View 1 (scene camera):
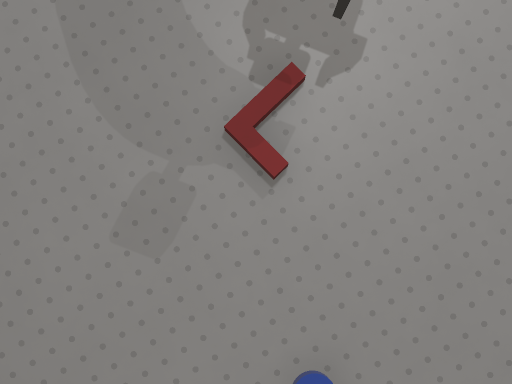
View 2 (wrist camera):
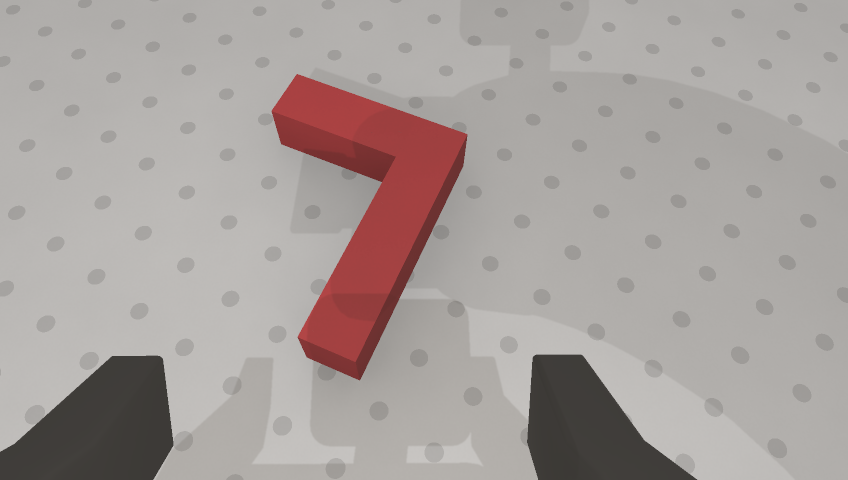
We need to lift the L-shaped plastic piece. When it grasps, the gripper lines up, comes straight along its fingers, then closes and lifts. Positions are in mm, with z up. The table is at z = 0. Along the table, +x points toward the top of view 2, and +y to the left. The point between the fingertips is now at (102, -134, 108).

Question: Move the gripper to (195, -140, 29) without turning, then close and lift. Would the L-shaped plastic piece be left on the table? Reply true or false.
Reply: true

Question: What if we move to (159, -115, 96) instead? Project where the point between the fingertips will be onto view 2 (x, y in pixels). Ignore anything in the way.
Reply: (283, 164)

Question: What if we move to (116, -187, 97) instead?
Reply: (627, 349)
